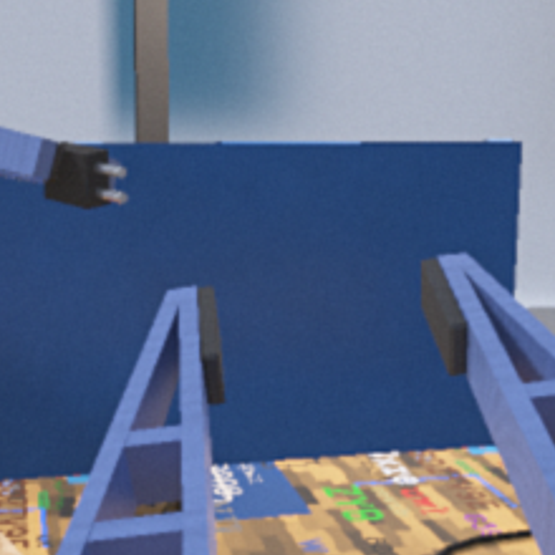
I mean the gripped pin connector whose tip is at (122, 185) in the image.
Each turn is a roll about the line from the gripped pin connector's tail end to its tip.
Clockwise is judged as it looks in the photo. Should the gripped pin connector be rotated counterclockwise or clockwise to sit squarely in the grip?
Clockwise

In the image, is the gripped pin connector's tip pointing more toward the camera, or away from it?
Toward
